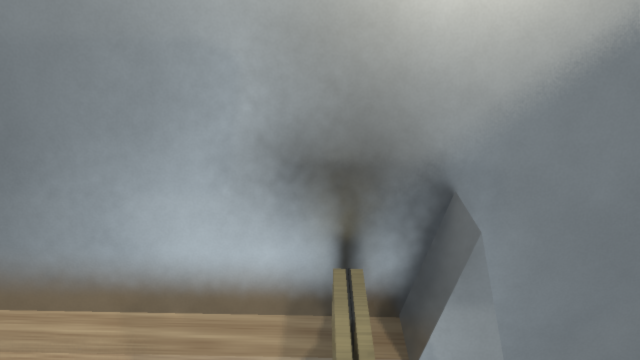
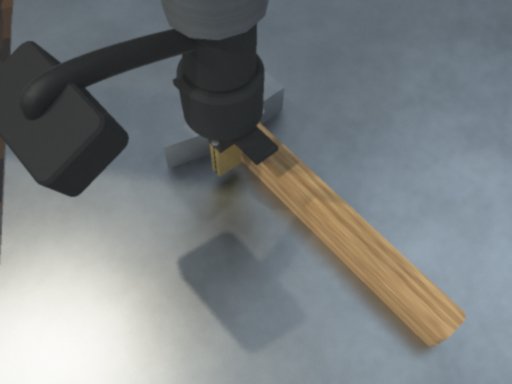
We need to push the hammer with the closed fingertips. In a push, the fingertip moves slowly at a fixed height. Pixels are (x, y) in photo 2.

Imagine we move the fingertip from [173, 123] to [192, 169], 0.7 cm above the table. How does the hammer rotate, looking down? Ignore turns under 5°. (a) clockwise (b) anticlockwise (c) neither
b
